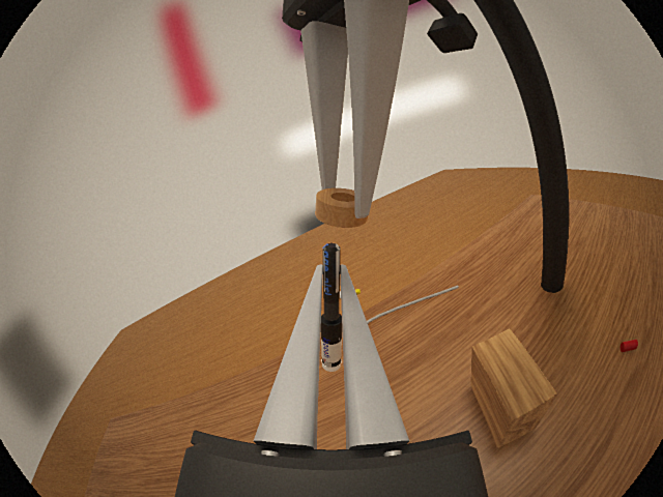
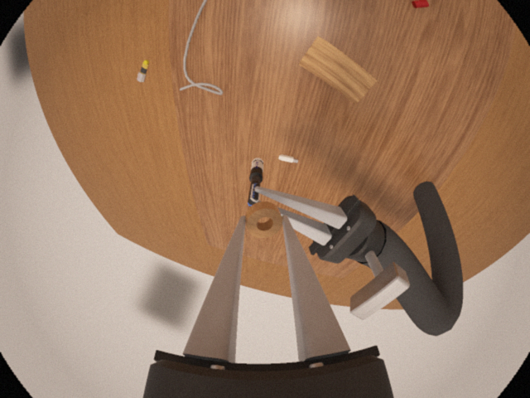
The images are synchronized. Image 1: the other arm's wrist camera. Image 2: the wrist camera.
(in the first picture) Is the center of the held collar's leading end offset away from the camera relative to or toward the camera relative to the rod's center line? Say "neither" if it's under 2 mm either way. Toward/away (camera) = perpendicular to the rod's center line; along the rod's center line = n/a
Toward
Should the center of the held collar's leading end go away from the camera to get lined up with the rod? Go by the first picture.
Yes
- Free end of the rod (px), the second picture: (253, 204)
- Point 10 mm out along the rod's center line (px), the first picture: (331, 230)
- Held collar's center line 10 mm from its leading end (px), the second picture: (264, 223)
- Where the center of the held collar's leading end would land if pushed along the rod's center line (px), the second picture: (263, 202)
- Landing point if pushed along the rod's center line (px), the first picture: (340, 250)
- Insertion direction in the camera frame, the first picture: [0.00, 0.91, 0.41]
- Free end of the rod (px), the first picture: (331, 245)
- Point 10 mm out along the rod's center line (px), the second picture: (252, 209)
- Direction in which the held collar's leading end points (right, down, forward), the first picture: [-0.08, 0.83, 0.54]
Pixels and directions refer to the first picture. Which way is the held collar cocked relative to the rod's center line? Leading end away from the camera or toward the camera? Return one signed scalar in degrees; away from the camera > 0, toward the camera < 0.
9
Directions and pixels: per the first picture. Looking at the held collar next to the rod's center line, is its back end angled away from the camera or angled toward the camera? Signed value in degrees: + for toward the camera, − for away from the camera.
9
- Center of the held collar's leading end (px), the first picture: (341, 215)
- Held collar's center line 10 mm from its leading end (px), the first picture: (343, 199)
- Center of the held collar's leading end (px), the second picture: (262, 216)
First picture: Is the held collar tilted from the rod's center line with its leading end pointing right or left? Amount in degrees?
5° left
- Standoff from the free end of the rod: 21.8 mm
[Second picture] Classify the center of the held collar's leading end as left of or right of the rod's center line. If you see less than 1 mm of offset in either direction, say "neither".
Right
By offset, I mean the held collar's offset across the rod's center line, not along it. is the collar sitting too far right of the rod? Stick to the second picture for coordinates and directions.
yes
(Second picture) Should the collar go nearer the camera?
No
